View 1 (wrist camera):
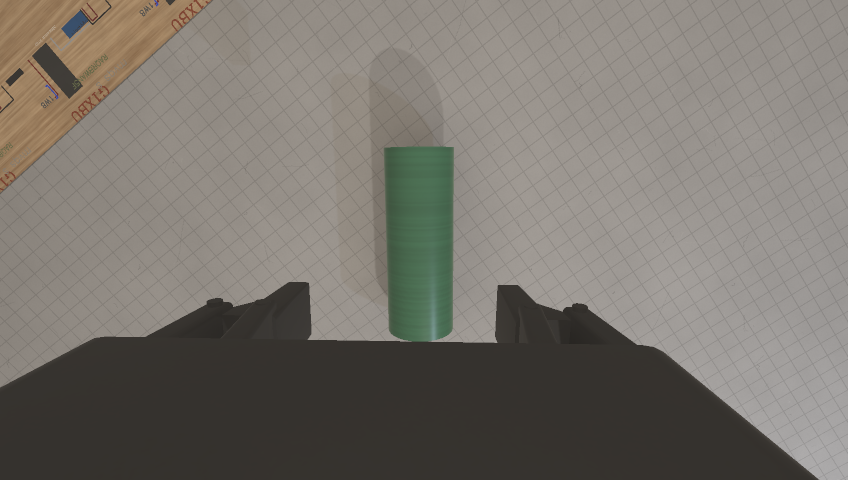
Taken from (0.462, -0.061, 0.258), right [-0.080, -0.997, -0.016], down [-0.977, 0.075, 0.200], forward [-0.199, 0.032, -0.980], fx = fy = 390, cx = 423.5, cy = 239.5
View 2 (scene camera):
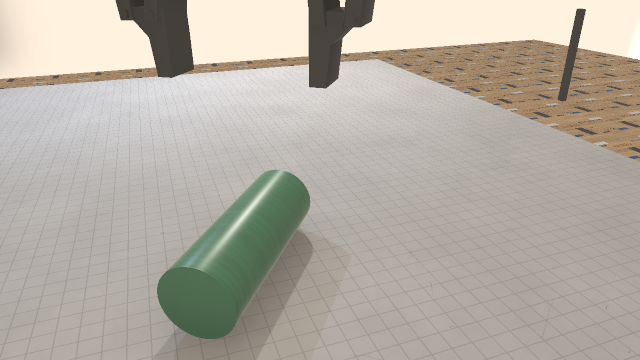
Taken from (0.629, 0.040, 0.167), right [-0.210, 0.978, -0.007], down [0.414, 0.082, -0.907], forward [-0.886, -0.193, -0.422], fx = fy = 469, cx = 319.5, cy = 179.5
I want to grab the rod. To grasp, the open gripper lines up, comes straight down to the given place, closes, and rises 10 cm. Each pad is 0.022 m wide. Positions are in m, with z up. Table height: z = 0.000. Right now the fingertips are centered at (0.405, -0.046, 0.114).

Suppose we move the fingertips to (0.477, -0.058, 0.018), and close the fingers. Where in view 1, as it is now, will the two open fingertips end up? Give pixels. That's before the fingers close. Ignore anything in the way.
(361, 134) and (484, 135)

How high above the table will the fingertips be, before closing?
0.018 m

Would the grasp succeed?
Yes.

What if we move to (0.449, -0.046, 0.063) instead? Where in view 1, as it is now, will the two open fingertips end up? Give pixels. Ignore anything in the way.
(329, 189) and (475, 191)
